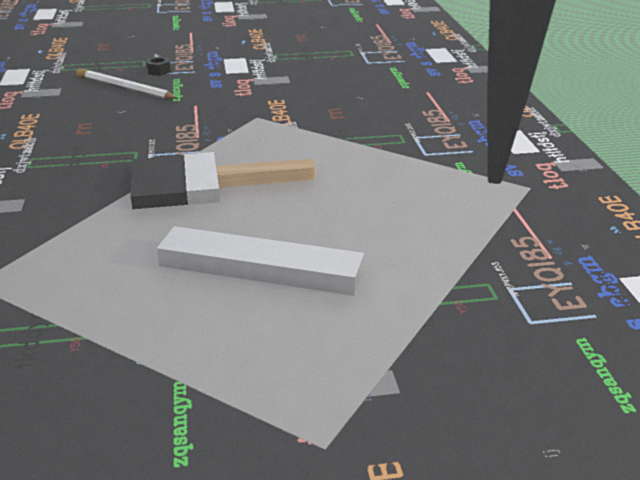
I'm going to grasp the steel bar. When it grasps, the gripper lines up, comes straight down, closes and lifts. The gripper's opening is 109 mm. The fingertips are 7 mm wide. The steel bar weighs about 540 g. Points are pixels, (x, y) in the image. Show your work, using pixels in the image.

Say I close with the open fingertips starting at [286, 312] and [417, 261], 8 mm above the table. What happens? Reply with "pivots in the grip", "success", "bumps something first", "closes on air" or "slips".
Way in: clear.
The fingers overlap it by 7 mm from their tips.
They meet a corner or a slope.
That's too steep for friction to hold.
Answer: slips
